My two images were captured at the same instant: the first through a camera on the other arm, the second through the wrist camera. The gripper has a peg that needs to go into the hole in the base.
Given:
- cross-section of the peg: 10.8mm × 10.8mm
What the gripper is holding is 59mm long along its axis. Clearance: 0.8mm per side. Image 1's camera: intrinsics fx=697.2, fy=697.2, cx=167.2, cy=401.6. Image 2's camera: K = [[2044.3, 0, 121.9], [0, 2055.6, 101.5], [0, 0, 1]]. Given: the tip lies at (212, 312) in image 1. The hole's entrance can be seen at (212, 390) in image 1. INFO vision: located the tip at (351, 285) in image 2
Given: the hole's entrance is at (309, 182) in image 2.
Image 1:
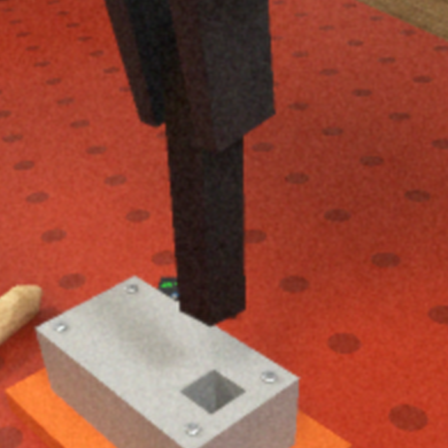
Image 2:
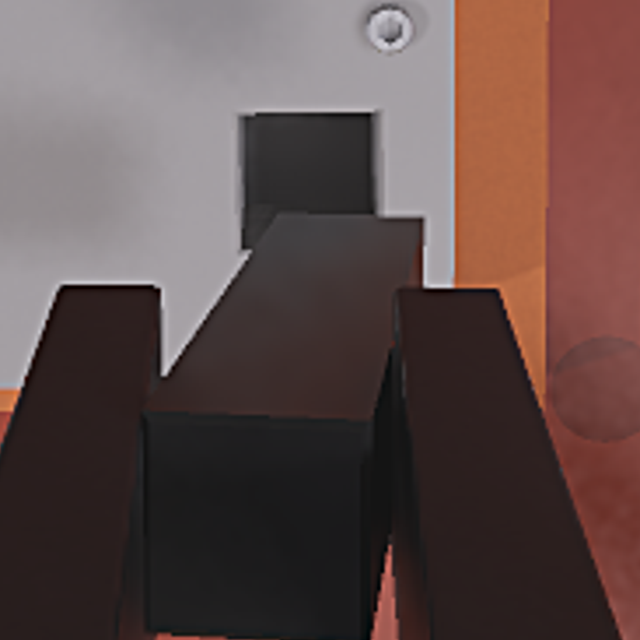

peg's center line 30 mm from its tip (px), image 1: (206, 182)
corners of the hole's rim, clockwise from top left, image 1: (179, 390), (214, 368), (246, 390), (211, 413)
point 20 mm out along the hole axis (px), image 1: (209, 328)
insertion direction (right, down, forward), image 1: [0.08, 0.72, 0.68]
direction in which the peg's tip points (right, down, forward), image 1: [0.08, 0.81, 0.58]
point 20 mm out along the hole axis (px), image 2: (311, 242)
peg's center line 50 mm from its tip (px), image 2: (276, 474)
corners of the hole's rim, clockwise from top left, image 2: (237, 114), (379, 112), (380, 249), (240, 251)
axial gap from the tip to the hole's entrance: 27.1 mm
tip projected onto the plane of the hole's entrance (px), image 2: (341, 197)
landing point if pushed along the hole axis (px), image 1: (216, 398)
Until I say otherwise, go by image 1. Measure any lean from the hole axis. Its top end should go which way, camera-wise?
Toward the camera.
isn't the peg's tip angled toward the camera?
yes
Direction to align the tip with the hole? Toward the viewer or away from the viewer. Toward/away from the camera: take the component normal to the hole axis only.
away
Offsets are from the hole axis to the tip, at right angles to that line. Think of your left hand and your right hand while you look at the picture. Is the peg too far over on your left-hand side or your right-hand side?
It's too far over on the right-hand side.
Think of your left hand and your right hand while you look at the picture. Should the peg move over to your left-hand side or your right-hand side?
It should move over to the left-hand side.
